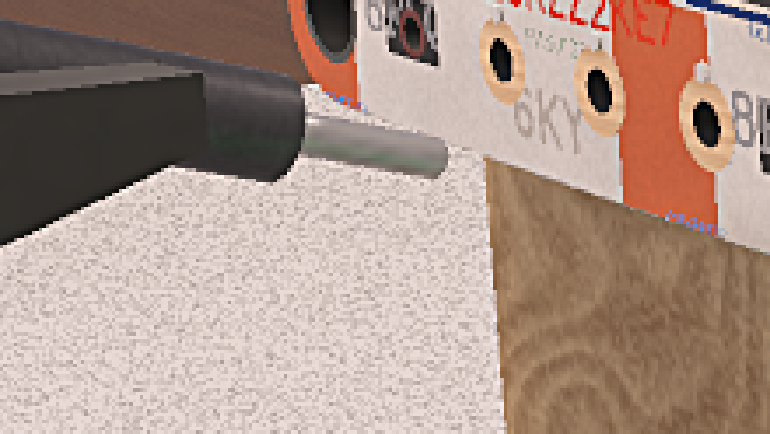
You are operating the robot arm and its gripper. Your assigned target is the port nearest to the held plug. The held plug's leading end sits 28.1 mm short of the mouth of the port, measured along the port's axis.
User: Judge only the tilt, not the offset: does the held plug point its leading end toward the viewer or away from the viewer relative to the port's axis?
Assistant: Away
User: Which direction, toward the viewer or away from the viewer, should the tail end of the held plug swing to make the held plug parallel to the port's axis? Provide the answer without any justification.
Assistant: Away
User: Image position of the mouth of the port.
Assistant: [706, 124]
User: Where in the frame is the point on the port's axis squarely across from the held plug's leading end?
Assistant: [457, 181]
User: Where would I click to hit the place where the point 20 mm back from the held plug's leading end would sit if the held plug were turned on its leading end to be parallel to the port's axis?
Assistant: [248, 202]
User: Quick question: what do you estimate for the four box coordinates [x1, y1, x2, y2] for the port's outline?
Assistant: [692, 99, 720, 148]
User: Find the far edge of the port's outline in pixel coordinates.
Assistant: [693, 126]
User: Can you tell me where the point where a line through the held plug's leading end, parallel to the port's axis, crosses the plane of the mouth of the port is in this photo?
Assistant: [689, 103]
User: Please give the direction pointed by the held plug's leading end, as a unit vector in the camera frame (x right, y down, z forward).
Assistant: [0.78, 0.13, 0.62]
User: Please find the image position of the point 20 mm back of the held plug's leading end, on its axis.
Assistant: [256, 125]
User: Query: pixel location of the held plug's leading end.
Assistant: [440, 159]
